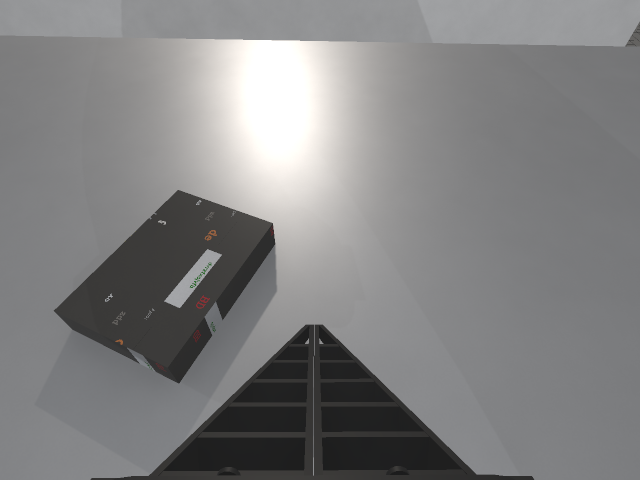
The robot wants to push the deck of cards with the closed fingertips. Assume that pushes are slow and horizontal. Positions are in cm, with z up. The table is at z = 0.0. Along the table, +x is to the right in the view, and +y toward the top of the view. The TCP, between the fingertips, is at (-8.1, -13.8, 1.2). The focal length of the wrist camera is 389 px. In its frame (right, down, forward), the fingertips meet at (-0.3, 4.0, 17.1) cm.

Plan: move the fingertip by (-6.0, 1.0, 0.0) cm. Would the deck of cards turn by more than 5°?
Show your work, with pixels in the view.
The push goes from (314, 330) to (182, 309).
In the view, it goes mostly left.
The center of mass is at (178, 273). Projected to the push's height, it's at (176, 269).
The push's line passes below the center of mass.
Pushing left, below the center of mass, turns it clockwise.
Answer: Yes
